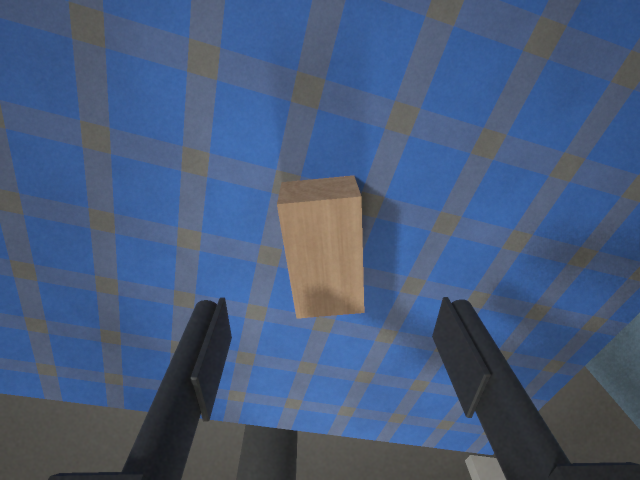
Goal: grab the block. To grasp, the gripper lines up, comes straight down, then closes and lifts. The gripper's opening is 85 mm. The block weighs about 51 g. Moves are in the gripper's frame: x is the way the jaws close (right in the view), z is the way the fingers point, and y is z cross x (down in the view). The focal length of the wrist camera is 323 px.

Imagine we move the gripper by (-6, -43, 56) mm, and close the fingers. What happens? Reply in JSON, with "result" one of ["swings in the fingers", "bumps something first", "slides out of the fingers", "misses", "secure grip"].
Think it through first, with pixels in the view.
Open fingertips: (230, 168) and (403, 170)
Their height above the table: 15 mm
Way in: clear.
The fingers overlap it by 14 mm from their tips.
They meet a corner or a slope.
That's too steep for friction to hold.
Answer: {"result": "slides out of the fingers"}
